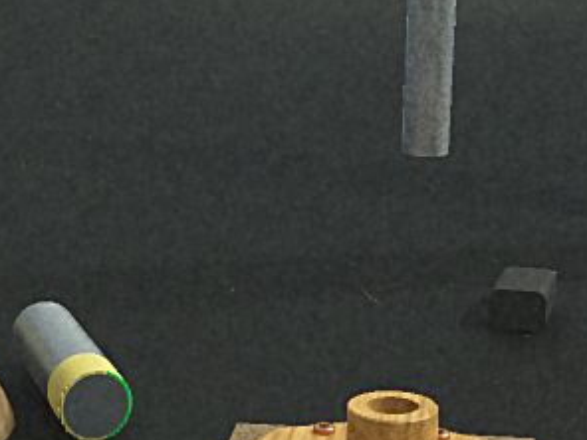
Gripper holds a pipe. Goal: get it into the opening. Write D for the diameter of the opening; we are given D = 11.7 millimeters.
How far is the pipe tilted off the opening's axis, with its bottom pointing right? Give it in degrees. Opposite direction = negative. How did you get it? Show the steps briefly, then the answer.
Bottom at (424, 151)
30 mm back along its center line: (431, 14)
If it were straight, that would be at (428, 13)
The difference has a component of 2.6 px right
At about 4.68 px/mm, that's 2.6 / 4.68 = 0.6 mm
Its top leans asin(0.6 / 30) = 1° that way, so its bottom points left
Answer: -1
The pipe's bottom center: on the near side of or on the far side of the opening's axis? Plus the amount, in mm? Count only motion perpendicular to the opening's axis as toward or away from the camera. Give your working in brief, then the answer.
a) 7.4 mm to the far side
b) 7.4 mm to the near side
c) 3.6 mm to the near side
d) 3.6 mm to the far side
Bottom at (424, 151), opening at (392, 405)
Gap along the axis ≈ 55.4 mm
Pushed straight in, it lands at (418, 395)
Its miss has a component of 11.0 px to the far side
Scale that way ≈ 1.48 px/mm
Offset = 11.0 / 1.48 = 7.4 mm
Answer: a
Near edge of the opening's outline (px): (392, 414)
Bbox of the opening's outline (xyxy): [365, 396, 419, 414]
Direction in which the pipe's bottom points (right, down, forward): [-0.03, 0.98, 0.22]
